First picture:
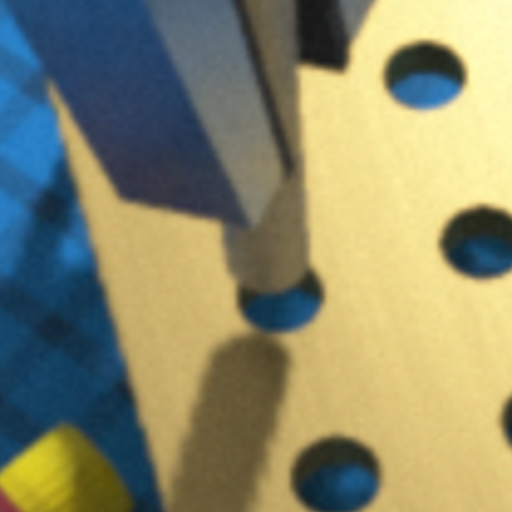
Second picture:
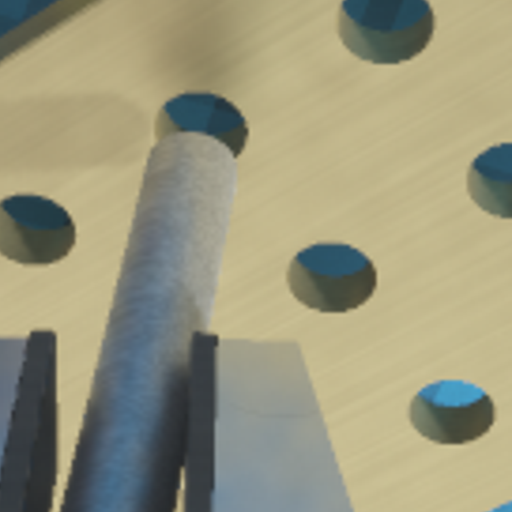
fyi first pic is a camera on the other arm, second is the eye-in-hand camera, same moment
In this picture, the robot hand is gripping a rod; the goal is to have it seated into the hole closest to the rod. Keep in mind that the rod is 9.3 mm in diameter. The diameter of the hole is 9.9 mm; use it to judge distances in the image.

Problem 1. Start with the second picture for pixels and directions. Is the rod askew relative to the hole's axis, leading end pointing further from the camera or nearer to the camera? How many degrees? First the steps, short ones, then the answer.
If it were straight, the rod would be seen about 36° from end-on
It's seen about 40° from end-on
Its rear end leans 40 - 36 = 4° further from the camera, so its leading end points nearer to the camera
Answer: Nearer, 4 degrees
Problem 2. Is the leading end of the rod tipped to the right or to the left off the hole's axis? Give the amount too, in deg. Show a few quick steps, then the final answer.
Leading end at (193, 165)
30 mm back along its center line: (147, 376)
If it were straight, that would be at (158, 363)
The difference has a component of 9.1 px to the left
At about 11.33 px/mm, that's 9.1 / 11.33 = 0.8 mm
Its rear end leans asin(0.8 / 30) = 2° that way, so its leading end points to the right
Answer: Right, 2 degrees
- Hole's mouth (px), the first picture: (279, 295)
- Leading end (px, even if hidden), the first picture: (267, 257)
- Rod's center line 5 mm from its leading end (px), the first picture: (265, 233)
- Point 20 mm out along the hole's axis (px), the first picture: (264, 190)
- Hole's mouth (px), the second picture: (200, 131)
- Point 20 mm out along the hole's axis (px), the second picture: (180, 249)
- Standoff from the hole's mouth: 7.2 mm
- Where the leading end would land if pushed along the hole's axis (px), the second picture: (200, 124)
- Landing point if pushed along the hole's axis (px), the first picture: (273, 293)
